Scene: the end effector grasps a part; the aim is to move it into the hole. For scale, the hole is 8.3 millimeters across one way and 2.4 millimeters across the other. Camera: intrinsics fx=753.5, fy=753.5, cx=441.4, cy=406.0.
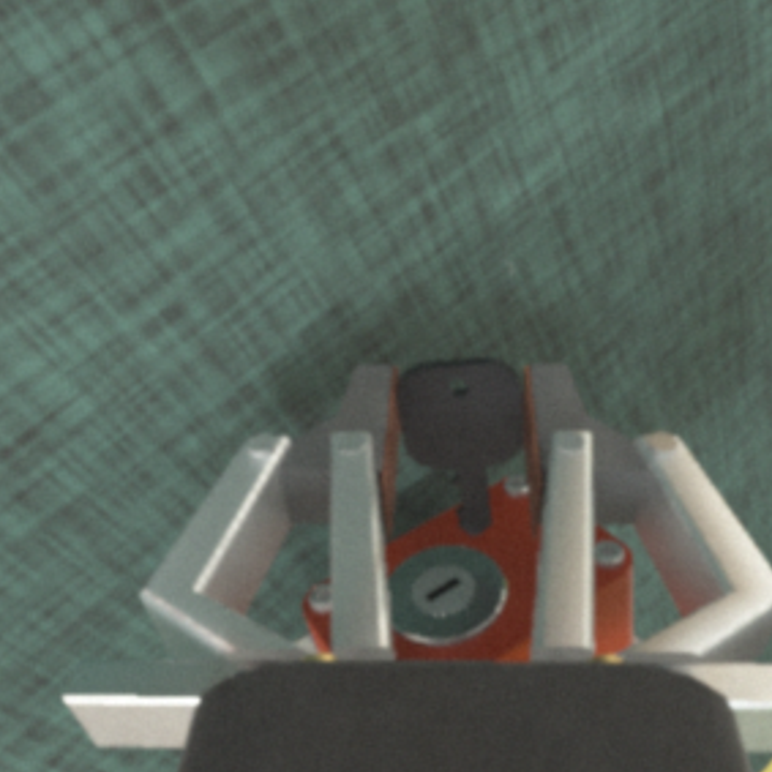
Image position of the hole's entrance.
(443, 589)

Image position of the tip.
(475, 532)

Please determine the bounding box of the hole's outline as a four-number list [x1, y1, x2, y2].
[424, 576, 462, 602]

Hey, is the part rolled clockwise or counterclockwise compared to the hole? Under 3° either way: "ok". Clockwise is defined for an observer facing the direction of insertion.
Clockwise

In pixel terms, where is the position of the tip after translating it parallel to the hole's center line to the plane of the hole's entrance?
(479, 556)

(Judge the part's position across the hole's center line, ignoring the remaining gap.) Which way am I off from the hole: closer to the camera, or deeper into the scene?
Deeper into the scene.

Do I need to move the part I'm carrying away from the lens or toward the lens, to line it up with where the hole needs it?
I need to move it toward the lens.
